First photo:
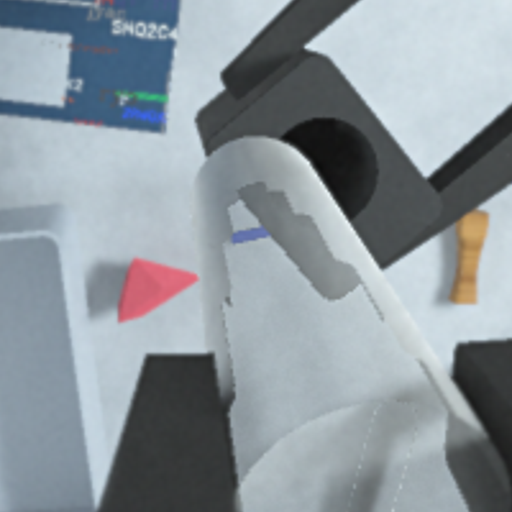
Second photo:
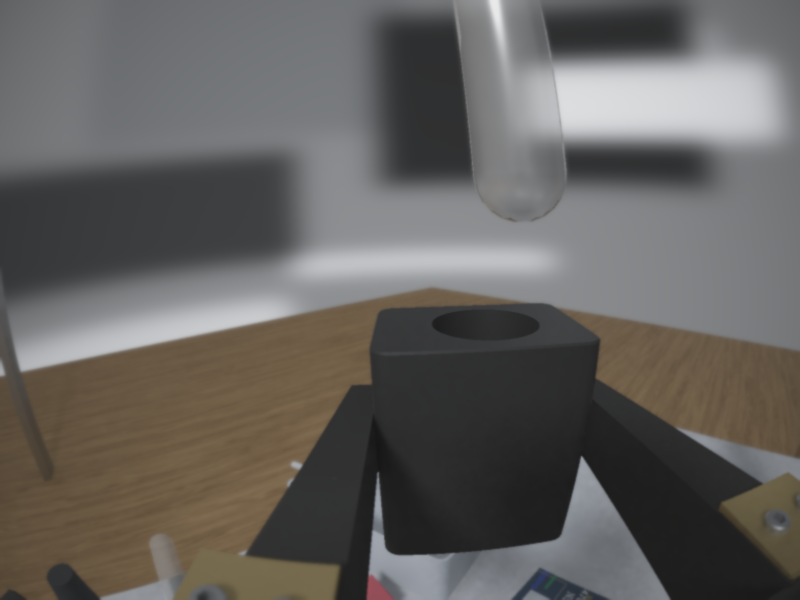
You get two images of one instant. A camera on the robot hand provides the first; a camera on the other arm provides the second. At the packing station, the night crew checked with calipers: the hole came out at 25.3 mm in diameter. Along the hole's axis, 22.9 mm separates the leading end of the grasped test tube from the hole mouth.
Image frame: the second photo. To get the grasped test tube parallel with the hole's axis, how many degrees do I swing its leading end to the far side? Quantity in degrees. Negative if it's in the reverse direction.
2
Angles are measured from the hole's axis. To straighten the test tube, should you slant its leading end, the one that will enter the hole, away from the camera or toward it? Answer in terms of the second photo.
away
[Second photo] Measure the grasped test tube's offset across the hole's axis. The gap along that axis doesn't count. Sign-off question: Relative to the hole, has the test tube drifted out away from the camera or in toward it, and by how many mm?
Out away from the camera, 16 mm
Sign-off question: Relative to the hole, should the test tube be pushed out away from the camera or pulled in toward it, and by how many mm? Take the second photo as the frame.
In toward the camera, 16 mm
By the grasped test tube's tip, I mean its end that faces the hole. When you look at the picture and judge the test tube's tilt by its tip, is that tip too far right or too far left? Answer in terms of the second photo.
The tip is too far right.
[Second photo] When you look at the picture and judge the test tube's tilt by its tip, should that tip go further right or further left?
The tip should go further left.
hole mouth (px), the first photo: [323, 173]
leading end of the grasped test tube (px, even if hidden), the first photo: [250, 186]
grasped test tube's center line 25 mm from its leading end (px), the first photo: [262, 221]
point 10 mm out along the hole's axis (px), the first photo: [330, 181]
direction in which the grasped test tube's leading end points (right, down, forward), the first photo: [0.03, -0.18, 0.98]
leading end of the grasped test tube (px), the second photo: [523, 221]
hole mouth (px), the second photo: [485, 322]
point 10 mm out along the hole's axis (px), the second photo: [486, 280]
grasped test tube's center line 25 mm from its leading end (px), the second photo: [515, 128]
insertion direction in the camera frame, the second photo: [0.04, 0.97, 0.22]
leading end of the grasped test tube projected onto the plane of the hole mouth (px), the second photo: [522, 307]
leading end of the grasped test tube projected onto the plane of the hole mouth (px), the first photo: [240, 168]
